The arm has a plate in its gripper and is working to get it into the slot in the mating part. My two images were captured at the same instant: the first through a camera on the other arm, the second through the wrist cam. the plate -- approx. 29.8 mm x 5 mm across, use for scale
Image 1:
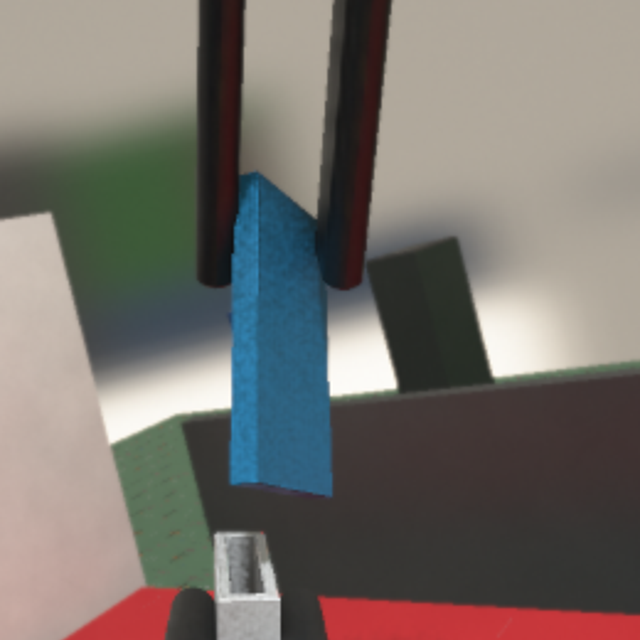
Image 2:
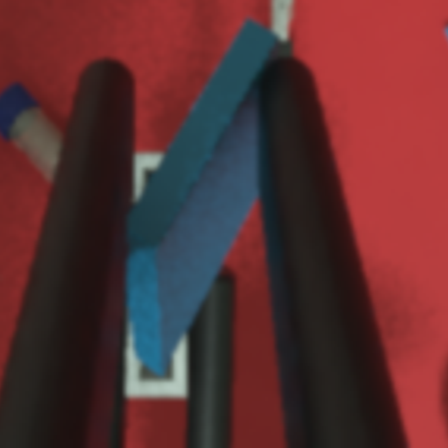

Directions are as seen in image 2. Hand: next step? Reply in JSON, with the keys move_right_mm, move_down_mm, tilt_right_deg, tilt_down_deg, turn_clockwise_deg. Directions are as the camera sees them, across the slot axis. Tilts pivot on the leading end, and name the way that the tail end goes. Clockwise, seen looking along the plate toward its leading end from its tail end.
{"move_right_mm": -7.2, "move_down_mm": 0.3, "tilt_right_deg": -1, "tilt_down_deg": 19, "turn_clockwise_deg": -32}

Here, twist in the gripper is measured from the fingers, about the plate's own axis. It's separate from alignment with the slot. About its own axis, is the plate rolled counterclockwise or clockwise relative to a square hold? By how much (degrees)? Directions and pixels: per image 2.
Clockwise, 31°
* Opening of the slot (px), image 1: x=243, y=561
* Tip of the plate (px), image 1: x=285, y=491
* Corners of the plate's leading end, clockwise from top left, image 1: x=230, y=484, x=257, y=483, x=332, y=498, x=308, y=498
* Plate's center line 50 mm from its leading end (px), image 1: x=282, y=225
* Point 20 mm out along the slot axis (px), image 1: x=243, y=444
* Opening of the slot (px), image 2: x=157, y=268
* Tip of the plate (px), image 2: x=200, y=270
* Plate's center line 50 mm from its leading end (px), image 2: x=204, y=140
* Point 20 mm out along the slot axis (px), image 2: x=151, y=275
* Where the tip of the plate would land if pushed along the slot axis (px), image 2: x=201, y=266
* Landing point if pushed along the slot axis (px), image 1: x=285, y=560
